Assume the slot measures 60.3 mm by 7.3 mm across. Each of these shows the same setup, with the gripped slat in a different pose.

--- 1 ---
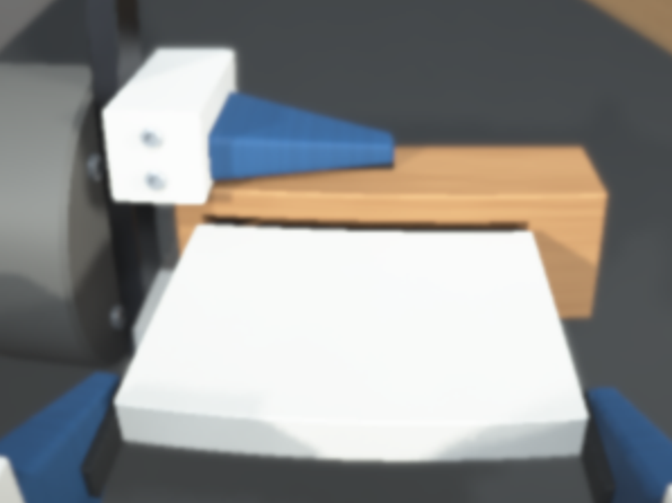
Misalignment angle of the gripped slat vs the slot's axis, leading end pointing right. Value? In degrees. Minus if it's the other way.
0.0

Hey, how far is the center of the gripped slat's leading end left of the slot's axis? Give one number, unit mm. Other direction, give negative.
0.0
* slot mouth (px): (364, 237)

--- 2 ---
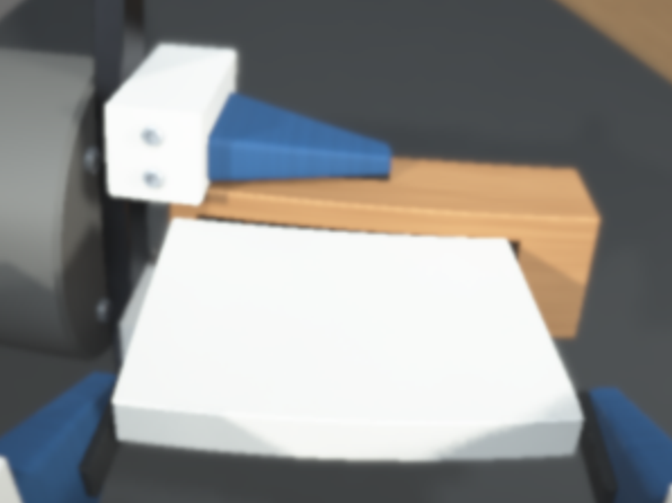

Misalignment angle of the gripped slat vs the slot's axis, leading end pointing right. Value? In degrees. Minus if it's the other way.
-5.3

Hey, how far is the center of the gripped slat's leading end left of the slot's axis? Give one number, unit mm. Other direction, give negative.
2.9
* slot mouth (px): (356, 247)

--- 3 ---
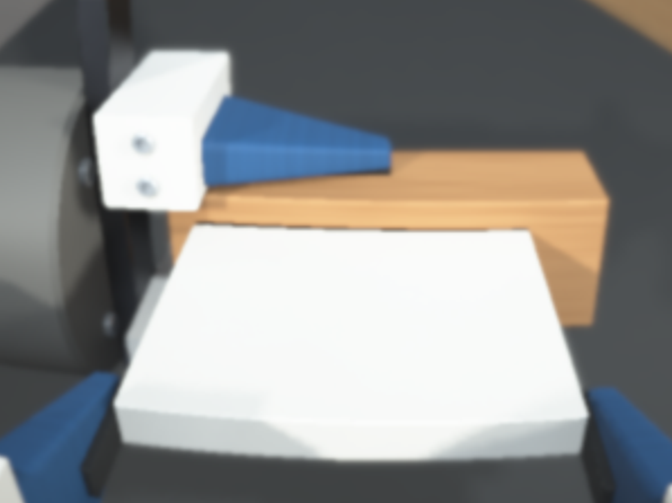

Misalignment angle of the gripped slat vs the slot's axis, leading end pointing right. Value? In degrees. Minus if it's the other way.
-0.7

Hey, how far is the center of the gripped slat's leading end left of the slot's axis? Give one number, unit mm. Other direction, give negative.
0.0
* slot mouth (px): (360, 245)

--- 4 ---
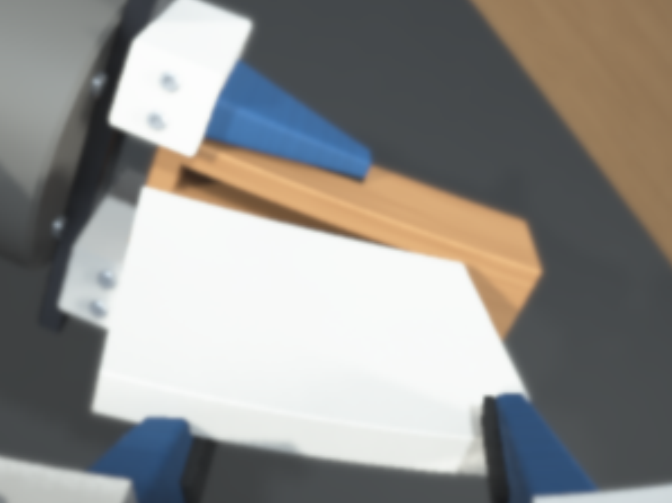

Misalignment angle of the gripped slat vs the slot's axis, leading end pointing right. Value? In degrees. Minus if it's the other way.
-10.2

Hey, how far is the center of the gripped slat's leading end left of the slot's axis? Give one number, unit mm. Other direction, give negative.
2.6
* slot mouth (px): (319, 236)

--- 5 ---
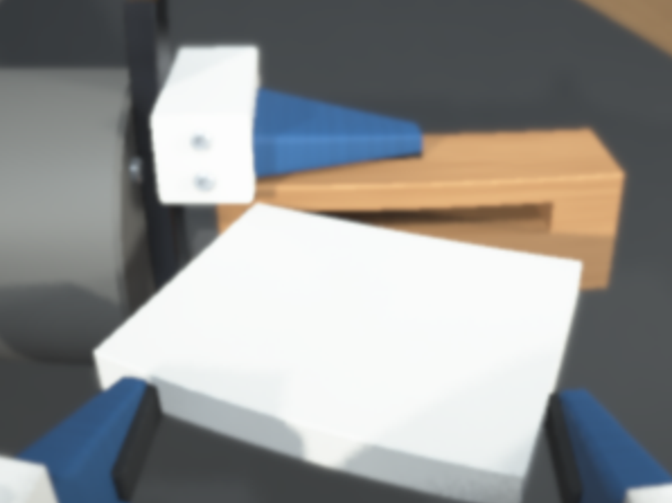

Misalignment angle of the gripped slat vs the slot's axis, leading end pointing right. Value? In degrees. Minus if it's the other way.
23.4

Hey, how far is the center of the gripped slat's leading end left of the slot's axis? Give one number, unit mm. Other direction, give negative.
-0.6
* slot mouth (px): (401, 224)

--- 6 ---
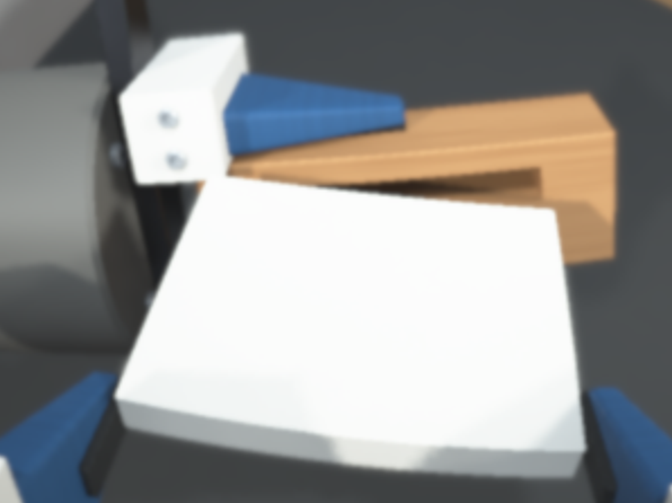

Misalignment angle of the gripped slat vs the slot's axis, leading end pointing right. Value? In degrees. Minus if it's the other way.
3.2

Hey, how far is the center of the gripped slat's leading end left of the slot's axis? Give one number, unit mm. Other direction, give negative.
0.6
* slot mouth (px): (383, 198)

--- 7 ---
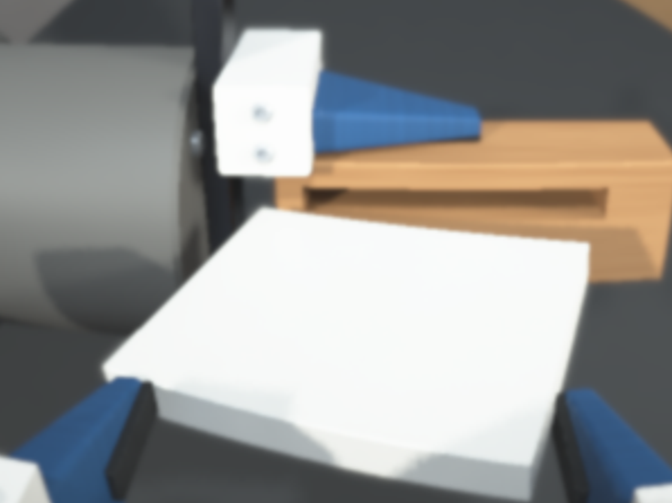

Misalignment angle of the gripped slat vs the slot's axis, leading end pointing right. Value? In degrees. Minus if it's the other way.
19.1

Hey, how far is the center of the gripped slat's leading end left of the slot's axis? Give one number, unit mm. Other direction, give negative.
8.1
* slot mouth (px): (456, 205)

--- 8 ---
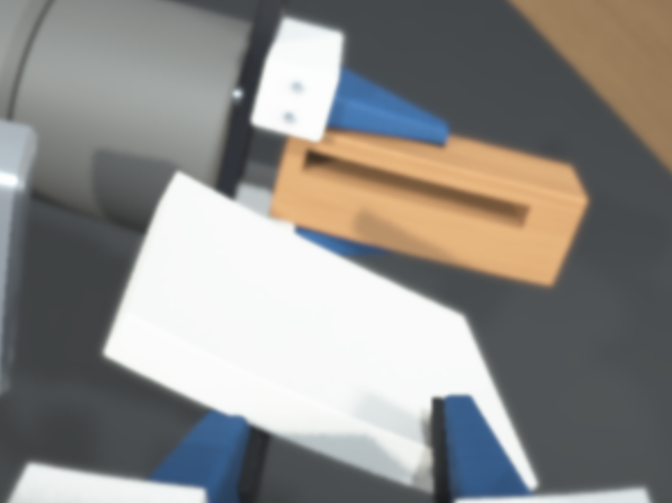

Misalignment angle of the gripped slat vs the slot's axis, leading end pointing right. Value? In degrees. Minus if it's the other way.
-7.4

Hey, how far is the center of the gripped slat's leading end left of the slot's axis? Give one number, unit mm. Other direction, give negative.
20.6
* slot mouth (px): (417, 191)
